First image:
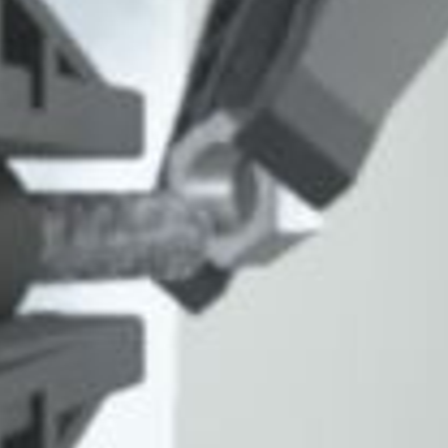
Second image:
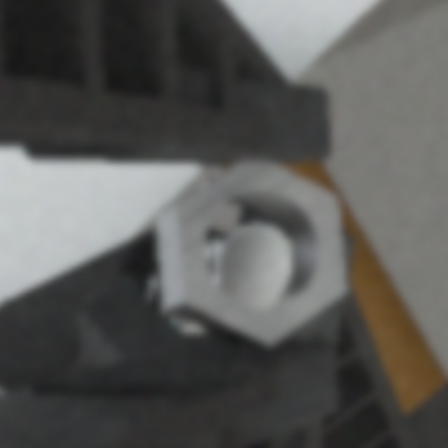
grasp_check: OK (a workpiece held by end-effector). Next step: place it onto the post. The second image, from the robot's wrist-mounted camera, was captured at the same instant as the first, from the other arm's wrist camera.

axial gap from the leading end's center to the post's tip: 8.6 mm

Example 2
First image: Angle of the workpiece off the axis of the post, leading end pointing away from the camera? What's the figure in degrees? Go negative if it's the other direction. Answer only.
-1
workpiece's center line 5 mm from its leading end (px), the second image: (255, 251)

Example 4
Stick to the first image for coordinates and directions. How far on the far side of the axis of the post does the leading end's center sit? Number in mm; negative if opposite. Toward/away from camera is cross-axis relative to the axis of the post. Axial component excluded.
2.3

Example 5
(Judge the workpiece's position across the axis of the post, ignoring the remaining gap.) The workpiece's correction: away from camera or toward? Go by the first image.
Toward the camera.
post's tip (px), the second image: (259, 269)
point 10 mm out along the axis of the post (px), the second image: (297, 256)
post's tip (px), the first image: (178, 234)
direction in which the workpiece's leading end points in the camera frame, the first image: [-0.68, 0.02, -0.73]
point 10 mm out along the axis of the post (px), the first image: (251, 231)

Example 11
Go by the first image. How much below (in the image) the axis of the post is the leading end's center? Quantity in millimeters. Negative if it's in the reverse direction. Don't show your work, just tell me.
-3.9

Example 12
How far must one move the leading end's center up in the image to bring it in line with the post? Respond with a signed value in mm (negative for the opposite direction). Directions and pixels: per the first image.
-3.9
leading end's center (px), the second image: (238, 258)
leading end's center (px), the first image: (220, 190)
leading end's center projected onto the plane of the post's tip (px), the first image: (157, 190)
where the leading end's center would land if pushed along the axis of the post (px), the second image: (207, 269)
